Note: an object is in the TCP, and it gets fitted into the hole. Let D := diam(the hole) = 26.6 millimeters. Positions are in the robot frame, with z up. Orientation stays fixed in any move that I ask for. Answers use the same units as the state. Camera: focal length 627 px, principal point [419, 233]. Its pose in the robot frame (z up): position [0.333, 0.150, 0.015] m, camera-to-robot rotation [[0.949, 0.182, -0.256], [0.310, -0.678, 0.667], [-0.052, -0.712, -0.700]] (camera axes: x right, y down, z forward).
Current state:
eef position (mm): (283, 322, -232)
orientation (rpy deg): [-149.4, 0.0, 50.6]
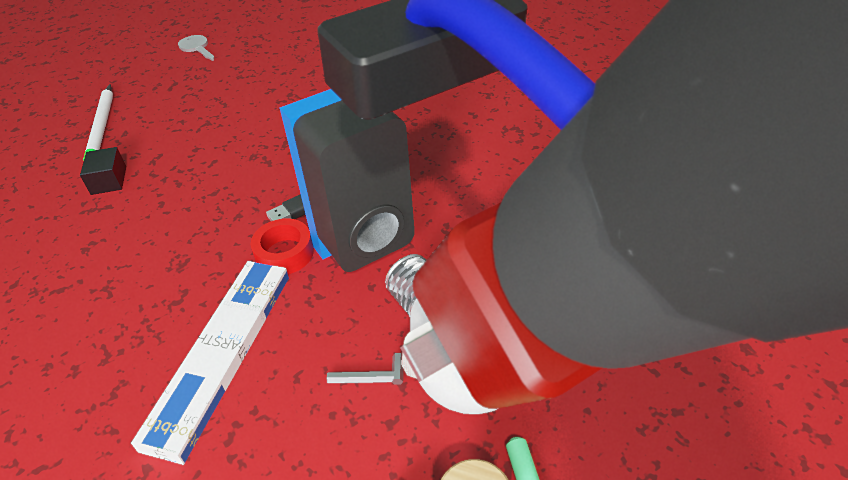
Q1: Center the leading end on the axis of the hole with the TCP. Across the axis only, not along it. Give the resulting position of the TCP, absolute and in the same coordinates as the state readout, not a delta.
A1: (285, 324, -231)

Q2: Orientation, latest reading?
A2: [-149.4, 0.0, 50.6]
